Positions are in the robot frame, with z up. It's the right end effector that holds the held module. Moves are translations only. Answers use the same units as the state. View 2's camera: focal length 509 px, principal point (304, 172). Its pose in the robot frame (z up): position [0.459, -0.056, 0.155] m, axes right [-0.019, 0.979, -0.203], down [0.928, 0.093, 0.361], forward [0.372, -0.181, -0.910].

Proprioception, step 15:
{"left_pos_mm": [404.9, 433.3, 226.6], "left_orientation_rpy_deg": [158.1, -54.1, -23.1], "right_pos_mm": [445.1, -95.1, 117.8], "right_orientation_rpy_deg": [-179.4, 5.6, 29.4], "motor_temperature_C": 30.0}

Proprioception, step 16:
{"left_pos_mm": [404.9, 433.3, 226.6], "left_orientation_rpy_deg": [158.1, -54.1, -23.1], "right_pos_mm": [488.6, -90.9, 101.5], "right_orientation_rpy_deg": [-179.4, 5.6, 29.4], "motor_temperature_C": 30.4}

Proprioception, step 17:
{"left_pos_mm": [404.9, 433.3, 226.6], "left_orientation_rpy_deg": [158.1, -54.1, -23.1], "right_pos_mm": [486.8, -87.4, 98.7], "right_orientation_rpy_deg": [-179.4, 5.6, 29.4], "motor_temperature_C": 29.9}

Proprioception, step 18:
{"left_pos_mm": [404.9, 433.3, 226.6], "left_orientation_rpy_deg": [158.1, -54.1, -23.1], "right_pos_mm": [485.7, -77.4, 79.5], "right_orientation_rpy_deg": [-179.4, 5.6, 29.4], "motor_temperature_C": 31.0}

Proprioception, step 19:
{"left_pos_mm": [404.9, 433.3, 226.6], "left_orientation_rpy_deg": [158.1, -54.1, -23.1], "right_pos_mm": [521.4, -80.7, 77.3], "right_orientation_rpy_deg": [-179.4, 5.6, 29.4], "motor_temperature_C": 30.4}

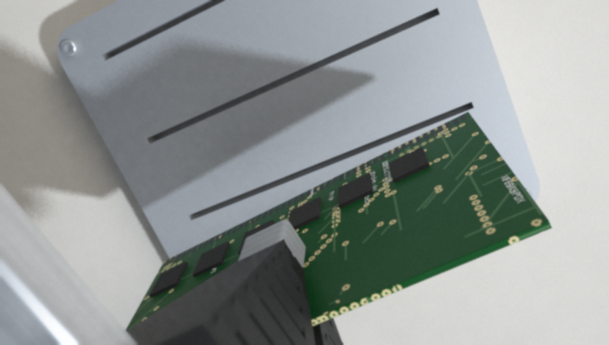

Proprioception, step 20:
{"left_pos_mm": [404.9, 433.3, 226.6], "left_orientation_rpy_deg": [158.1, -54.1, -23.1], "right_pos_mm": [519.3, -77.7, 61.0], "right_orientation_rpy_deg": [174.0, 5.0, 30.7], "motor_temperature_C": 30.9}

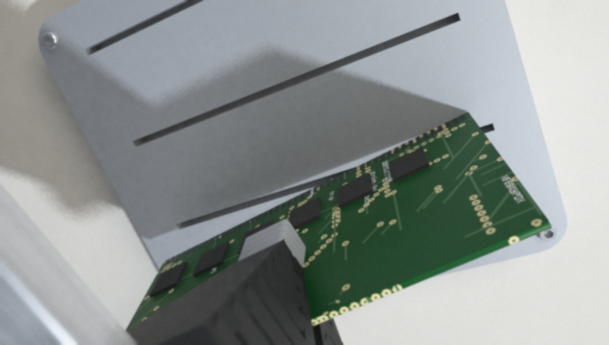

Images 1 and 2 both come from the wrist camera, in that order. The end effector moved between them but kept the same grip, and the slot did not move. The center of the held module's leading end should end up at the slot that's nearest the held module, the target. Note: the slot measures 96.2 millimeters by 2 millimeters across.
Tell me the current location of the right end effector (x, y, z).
[519.3, -77.7, 61.0]
